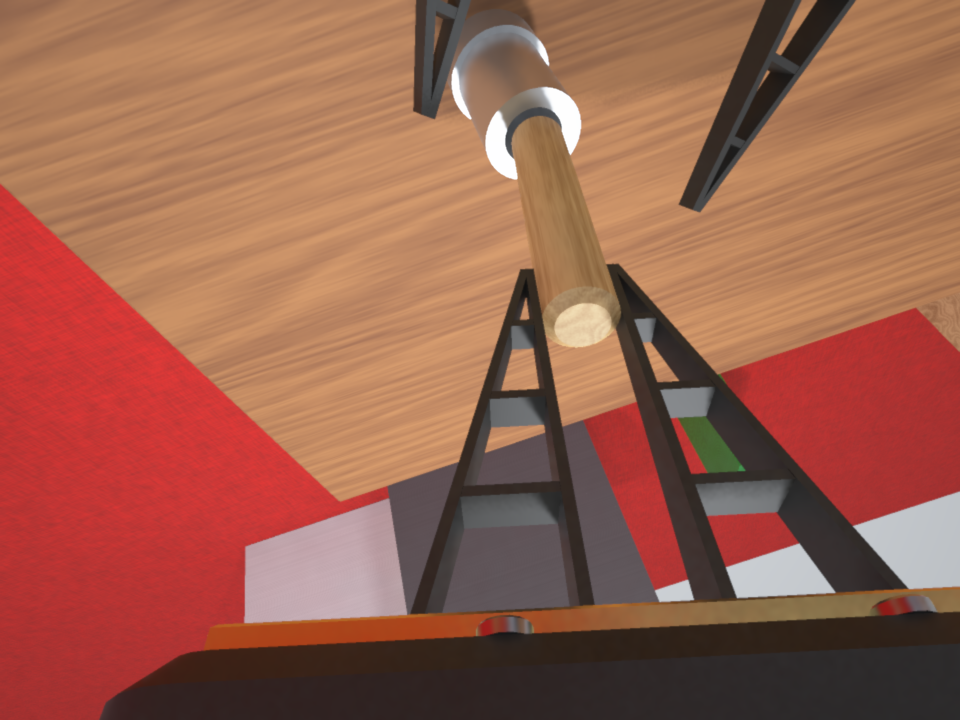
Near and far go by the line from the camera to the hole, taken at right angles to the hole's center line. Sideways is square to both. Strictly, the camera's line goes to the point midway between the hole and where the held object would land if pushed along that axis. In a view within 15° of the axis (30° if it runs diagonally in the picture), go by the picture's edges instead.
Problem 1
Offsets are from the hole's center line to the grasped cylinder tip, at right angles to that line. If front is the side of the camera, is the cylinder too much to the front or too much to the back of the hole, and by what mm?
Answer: Too much to the front, 0.8 mm.

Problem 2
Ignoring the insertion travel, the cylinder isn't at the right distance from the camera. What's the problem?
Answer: It's too close to the camera.

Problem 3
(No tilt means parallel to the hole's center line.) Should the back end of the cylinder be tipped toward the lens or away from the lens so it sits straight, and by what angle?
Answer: Away from the lens, 12°

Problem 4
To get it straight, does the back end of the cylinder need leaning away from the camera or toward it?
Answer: Away from the camera

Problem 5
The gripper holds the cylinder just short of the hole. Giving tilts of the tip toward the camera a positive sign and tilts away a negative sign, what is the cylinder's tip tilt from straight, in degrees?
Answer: -12°

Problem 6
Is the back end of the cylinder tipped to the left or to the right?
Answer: left

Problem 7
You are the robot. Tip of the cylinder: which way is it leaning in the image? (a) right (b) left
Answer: a
